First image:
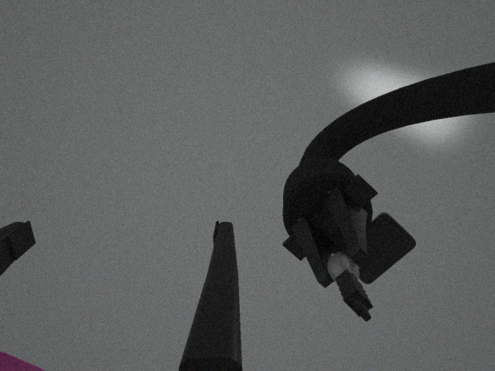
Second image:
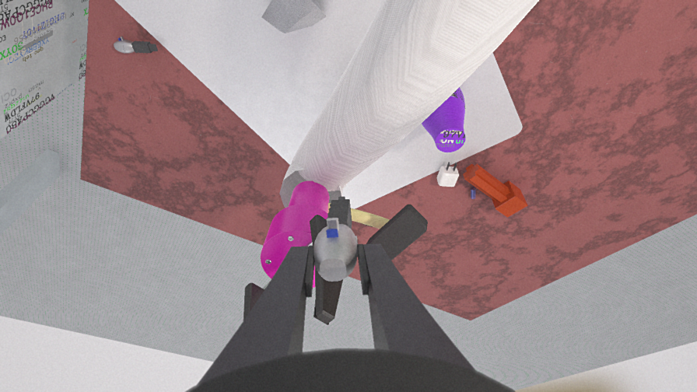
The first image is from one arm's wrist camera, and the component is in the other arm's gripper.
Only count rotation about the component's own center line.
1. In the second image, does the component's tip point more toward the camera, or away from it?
Away
